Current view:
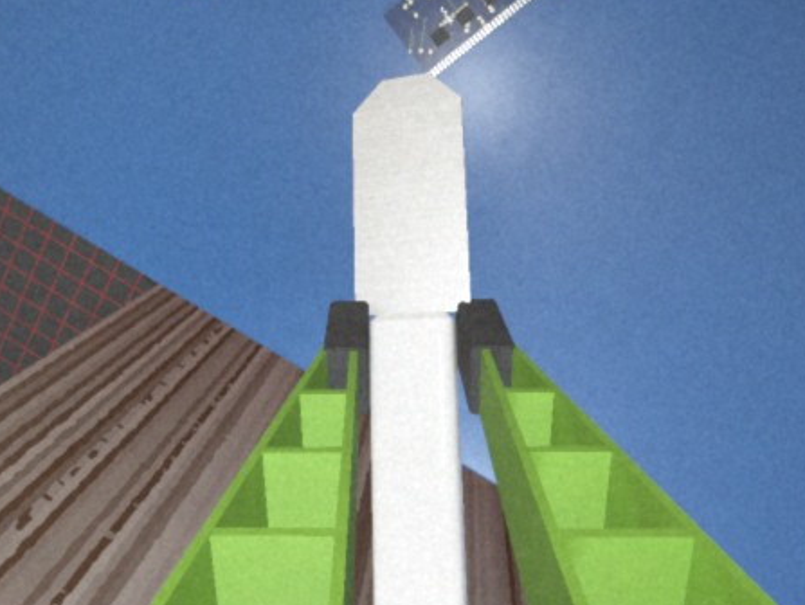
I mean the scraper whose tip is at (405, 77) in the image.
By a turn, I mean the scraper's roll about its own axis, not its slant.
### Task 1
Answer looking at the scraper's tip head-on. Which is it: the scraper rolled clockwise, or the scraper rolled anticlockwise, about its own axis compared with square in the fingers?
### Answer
clockwise
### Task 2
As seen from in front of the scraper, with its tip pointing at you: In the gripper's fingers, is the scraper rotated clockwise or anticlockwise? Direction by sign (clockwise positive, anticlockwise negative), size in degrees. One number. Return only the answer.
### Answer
16.8
